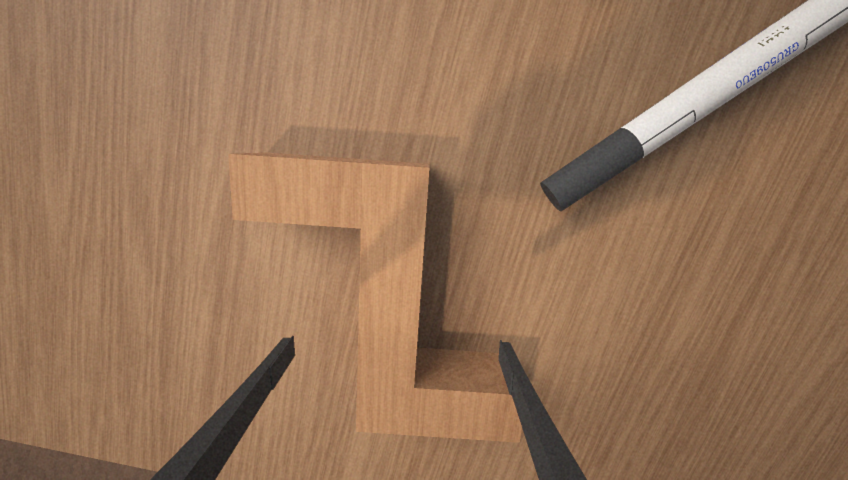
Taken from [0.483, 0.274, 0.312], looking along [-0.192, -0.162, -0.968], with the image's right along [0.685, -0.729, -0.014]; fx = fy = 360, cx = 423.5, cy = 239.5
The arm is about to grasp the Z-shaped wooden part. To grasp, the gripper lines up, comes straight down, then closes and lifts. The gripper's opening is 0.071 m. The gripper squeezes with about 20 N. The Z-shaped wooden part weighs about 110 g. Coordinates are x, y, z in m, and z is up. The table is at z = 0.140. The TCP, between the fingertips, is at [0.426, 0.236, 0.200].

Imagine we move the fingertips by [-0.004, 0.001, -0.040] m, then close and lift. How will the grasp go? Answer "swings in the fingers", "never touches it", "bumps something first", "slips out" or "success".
success
